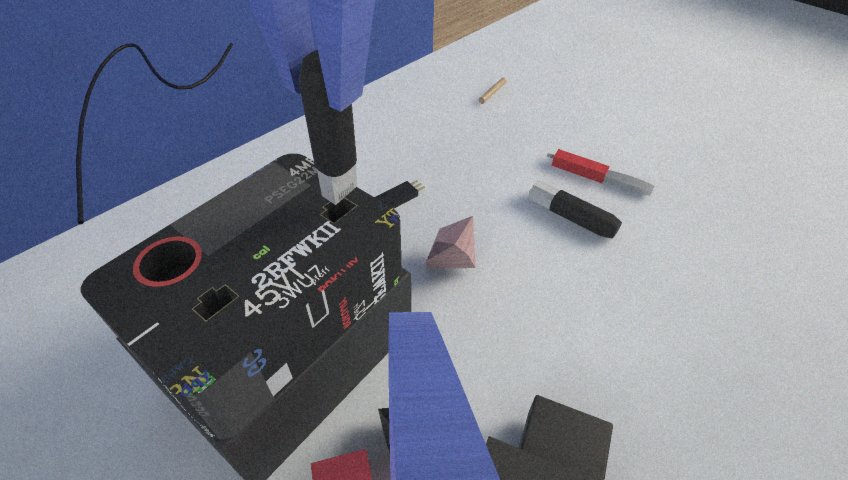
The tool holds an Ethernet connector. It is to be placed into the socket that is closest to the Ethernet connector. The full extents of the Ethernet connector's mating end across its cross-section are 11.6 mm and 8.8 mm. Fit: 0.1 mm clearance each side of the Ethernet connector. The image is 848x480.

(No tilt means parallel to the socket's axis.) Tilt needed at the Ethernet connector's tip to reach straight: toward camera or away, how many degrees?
Toward, 8°
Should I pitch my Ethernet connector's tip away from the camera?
No.
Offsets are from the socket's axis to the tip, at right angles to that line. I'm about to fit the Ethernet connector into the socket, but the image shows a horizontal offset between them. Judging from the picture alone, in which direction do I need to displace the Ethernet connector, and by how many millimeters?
Left, 1 mm.
